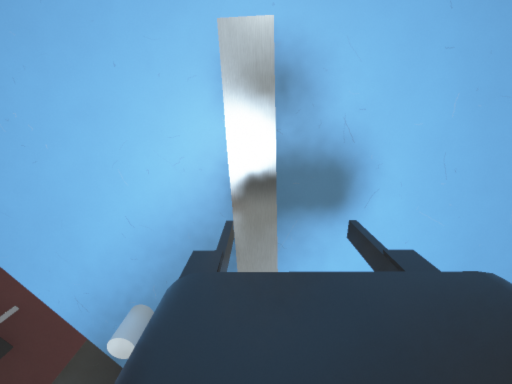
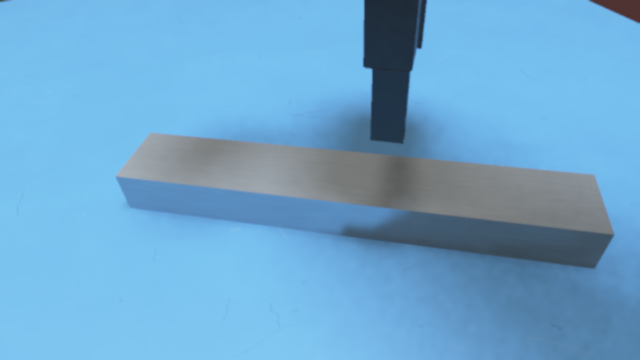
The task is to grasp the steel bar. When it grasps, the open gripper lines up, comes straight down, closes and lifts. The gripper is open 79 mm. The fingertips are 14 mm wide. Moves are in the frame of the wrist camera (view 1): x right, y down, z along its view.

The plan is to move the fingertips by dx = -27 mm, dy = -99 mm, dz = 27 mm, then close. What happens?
It swings in the fingers, since they grip too far from its center of mass.

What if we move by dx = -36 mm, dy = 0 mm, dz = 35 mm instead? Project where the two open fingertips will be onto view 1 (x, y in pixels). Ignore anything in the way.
(195, 222) and (287, 221)

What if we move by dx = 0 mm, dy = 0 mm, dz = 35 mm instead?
(238, 222) and (330, 221)

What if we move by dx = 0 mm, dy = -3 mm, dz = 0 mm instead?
(233, 224) and (347, 223)
